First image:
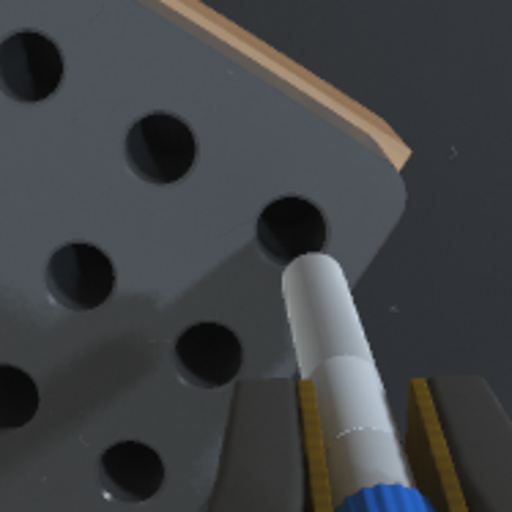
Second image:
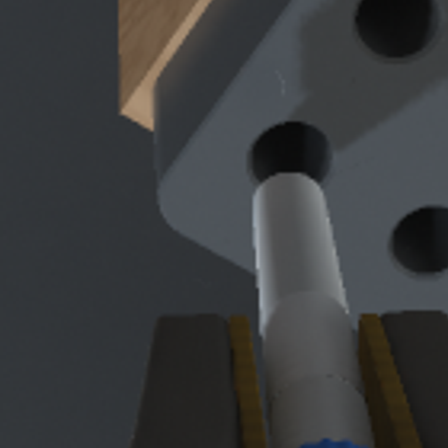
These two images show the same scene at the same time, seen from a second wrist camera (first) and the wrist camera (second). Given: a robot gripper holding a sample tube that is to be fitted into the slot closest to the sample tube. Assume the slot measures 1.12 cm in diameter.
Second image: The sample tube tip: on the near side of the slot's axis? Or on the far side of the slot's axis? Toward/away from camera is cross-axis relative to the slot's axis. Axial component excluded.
Near side
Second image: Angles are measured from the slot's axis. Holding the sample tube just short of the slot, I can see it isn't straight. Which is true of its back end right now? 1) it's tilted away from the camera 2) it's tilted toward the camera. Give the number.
2
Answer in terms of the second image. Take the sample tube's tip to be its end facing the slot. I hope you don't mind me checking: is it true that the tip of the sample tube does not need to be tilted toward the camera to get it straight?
No
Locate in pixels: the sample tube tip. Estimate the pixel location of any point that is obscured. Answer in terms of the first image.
[312, 280]
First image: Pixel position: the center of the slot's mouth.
[291, 232]
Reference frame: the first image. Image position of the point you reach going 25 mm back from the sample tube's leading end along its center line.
[332, 352]
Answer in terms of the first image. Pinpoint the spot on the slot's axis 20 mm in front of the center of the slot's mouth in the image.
[295, 261]
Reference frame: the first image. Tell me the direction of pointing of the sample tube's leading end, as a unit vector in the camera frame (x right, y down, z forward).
[-0.05, -0.42, 0.91]
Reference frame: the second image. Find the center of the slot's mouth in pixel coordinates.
[292, 160]
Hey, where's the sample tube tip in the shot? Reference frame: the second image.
[288, 203]
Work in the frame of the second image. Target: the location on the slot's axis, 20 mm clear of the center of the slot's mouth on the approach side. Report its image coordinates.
[309, 235]
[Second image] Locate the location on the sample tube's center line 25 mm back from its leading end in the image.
[300, 288]
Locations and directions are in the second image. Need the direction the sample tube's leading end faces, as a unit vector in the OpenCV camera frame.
[0.03, -0.41, 0.91]
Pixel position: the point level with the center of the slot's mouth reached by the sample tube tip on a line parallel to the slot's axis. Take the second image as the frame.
[274, 139]
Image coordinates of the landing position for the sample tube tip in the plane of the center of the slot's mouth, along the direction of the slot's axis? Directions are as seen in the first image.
[306, 252]
